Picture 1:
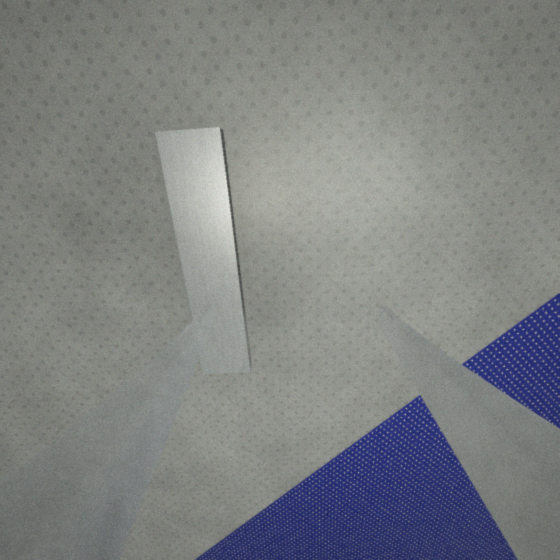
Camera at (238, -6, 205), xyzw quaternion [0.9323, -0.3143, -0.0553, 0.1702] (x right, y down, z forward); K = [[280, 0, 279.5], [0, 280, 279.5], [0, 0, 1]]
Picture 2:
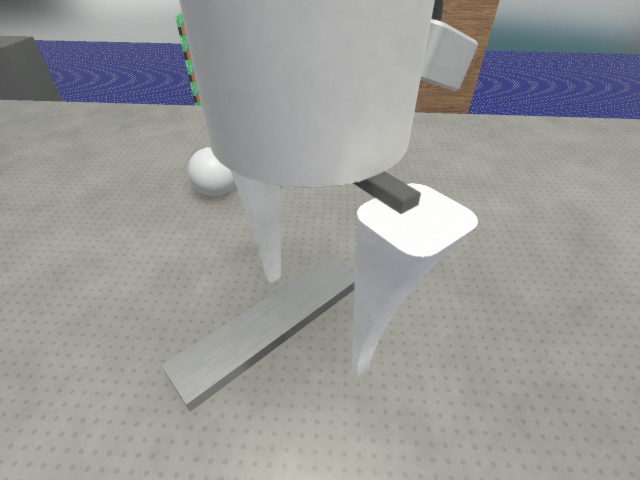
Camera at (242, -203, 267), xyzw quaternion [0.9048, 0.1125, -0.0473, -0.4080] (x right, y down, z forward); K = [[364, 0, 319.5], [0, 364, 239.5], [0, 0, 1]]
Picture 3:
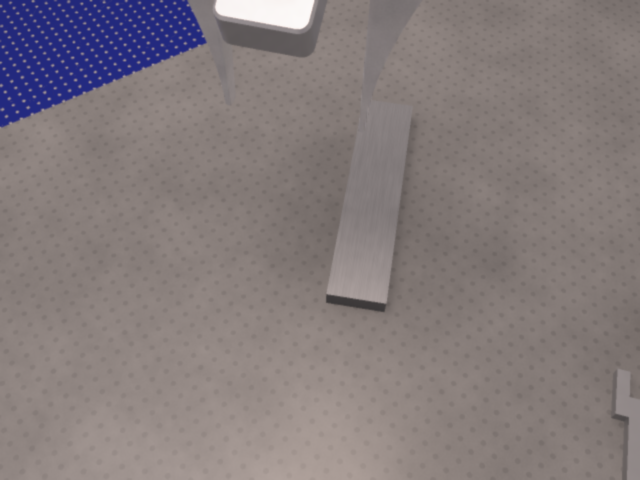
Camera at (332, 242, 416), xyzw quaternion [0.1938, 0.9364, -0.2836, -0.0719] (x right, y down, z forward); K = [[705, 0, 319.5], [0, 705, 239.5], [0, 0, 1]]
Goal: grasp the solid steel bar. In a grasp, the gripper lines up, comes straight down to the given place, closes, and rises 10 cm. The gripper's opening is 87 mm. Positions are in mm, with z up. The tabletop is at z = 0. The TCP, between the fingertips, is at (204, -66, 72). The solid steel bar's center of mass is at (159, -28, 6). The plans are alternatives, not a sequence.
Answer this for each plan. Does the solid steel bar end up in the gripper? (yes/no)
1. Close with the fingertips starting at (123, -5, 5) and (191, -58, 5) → yes
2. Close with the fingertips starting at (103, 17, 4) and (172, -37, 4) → no
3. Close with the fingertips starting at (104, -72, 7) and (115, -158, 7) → no
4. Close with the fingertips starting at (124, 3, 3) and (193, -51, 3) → yes
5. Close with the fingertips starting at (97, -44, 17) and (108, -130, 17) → no
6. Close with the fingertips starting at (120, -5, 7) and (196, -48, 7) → yes
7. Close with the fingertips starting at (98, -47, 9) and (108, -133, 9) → no
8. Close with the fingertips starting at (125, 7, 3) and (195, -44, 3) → yes
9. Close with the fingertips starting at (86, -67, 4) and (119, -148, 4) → no
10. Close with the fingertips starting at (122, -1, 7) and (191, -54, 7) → yes
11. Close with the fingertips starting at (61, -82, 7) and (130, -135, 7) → no
